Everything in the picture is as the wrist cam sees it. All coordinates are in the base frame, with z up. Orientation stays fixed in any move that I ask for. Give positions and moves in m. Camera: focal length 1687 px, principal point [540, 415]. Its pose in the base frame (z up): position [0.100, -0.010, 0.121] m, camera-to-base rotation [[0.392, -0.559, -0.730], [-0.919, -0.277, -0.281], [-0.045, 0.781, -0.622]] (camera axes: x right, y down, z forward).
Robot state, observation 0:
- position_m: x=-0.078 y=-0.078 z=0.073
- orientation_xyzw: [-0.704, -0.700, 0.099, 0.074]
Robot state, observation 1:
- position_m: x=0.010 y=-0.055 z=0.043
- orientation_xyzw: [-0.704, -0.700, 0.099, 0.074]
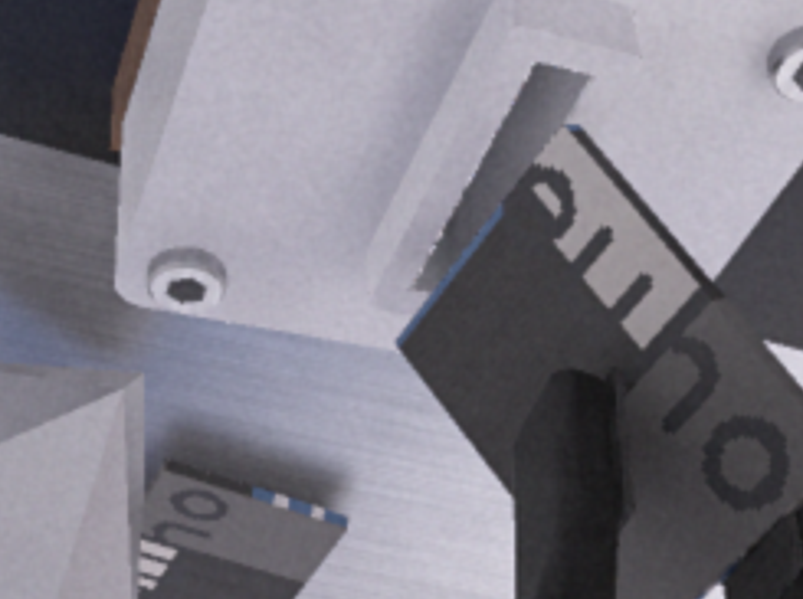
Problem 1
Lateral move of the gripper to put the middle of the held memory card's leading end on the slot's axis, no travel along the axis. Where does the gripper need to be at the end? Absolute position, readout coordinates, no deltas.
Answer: x=0.013 y=-0.055 z=0.043
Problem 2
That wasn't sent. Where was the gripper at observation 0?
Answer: x=-0.078 y=-0.078 z=0.073
